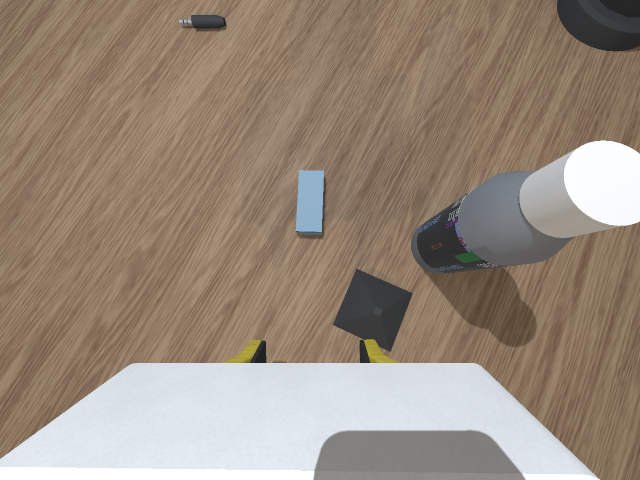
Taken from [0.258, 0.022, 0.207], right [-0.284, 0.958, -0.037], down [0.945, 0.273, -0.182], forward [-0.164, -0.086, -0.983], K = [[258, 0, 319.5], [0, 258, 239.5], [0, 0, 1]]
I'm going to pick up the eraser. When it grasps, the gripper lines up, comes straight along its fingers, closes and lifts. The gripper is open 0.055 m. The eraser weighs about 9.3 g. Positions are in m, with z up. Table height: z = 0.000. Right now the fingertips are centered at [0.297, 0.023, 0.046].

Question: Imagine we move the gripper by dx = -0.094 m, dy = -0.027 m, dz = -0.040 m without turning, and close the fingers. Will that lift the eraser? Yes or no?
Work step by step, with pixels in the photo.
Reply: Open fingertips: [283, 212] and [351, 211]
Their height above the table: 0.006 m
Way in: clear.
The fingers overlap it by 0.007 m from their tips.
Width at the pads: 0.021 m
Once gripped, the pads press on it head-on.
Weight: about 9.3 g
Center of mass: [310, 202]
The pads can hold that.
Answer: Yes

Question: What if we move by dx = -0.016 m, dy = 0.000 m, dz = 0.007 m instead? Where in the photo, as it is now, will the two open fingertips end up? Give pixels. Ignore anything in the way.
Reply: [271, 327] and [368, 327]

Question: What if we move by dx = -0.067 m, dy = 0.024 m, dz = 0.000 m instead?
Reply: [336, 255] and [425, 254]
